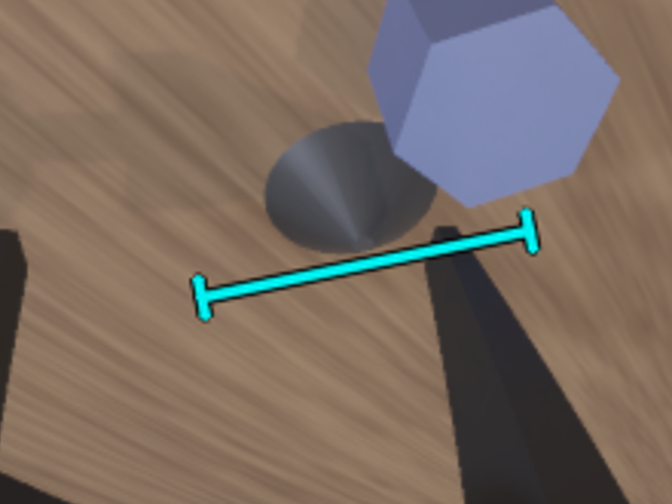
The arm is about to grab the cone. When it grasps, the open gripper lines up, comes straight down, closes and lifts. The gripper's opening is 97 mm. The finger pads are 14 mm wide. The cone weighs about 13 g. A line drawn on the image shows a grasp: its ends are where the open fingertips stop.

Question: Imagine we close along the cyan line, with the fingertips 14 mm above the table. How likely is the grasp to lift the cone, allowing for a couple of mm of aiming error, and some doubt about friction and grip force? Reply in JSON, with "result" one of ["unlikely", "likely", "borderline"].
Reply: {"result": "unlikely"}
